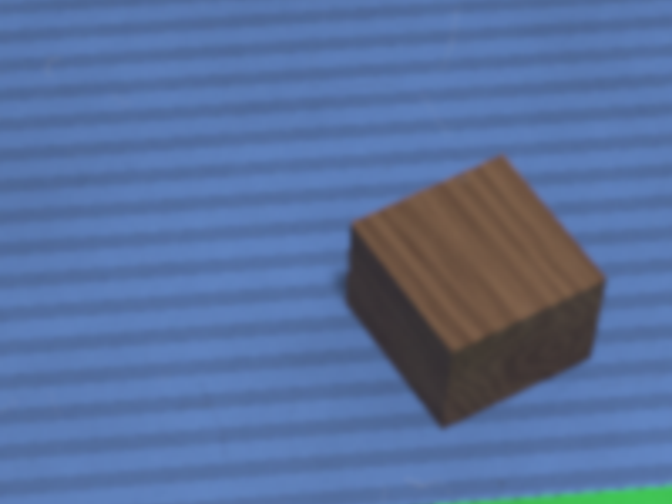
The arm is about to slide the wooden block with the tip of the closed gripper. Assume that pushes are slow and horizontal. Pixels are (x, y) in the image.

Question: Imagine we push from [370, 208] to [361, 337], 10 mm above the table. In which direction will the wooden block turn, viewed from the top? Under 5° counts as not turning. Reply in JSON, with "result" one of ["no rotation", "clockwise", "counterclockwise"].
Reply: {"result": "counterclockwise"}
